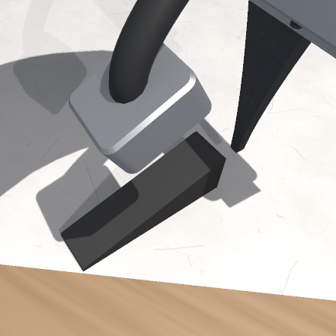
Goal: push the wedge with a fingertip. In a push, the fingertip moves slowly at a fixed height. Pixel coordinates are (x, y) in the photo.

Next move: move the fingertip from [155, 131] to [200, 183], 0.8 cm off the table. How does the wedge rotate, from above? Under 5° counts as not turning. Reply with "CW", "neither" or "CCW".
CW
